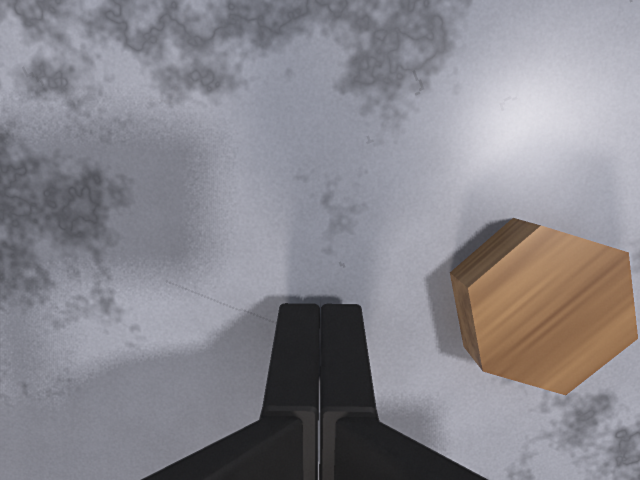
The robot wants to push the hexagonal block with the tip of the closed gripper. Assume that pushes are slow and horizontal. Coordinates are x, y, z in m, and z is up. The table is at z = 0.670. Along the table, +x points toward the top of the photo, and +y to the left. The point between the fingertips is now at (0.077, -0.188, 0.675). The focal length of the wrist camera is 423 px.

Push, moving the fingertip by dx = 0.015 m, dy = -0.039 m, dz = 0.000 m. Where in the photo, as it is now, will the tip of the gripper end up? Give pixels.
(500, 286)

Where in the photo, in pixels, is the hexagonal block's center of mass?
(538, 303)

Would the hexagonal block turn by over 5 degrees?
Yes.

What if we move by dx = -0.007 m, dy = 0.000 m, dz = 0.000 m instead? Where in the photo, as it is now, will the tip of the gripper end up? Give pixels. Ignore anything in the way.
(319, 382)
